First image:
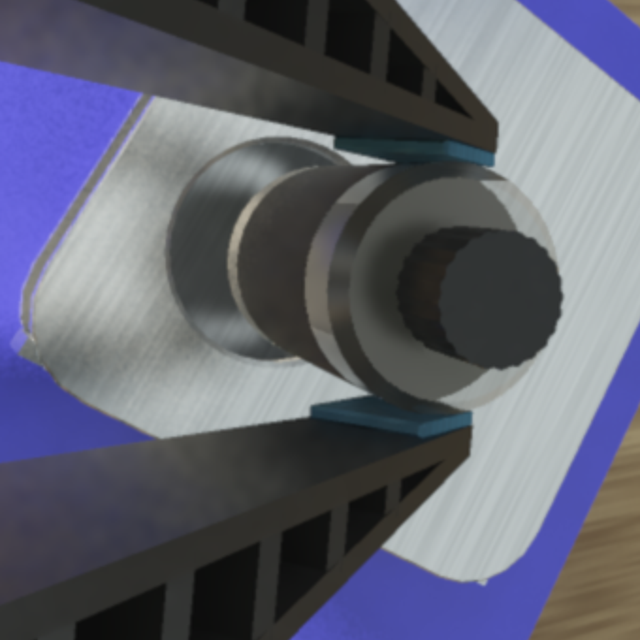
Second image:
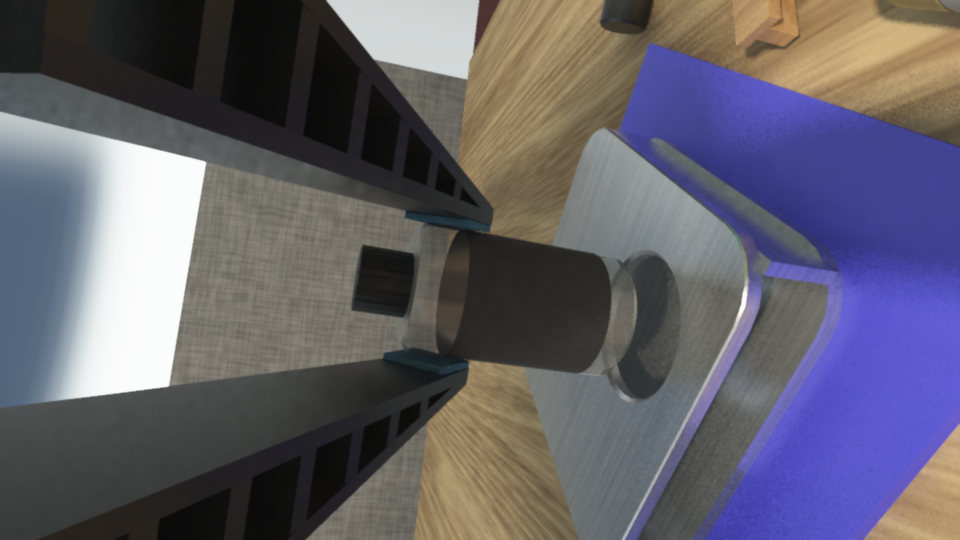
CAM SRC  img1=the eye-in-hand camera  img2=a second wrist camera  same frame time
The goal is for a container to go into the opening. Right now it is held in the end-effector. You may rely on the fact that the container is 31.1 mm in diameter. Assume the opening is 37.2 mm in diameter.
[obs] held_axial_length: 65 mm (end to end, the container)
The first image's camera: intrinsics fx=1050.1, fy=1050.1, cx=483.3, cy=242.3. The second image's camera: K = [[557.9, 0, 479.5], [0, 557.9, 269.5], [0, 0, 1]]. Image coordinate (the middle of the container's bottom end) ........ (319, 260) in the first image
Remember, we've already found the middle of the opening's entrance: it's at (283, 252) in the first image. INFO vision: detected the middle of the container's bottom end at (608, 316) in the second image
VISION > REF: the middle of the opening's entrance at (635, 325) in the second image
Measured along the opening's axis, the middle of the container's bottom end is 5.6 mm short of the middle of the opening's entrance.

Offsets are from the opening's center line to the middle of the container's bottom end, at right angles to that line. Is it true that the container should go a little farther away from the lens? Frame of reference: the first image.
No
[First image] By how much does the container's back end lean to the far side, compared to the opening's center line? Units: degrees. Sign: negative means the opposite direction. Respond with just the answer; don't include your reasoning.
-1
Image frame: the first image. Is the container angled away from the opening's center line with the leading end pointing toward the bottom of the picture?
no
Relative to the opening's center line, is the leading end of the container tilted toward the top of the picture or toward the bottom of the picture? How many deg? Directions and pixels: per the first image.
up, 2 degrees
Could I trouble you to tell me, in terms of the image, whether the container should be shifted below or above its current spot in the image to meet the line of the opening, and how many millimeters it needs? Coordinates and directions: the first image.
Above, 0.8 mm
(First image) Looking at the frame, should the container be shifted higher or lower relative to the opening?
Higher
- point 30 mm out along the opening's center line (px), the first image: (347, 258)
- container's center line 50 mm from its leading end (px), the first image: (445, 287)
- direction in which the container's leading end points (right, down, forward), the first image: [-0.45, -0.05, 0.89]
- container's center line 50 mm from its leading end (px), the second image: (421, 287)
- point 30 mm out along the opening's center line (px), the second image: (525, 312)
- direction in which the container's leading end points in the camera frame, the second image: [0.95, 0.16, 0.25]
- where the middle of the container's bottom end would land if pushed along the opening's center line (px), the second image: (628, 319)
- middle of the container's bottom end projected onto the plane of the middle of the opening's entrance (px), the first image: (308, 259)
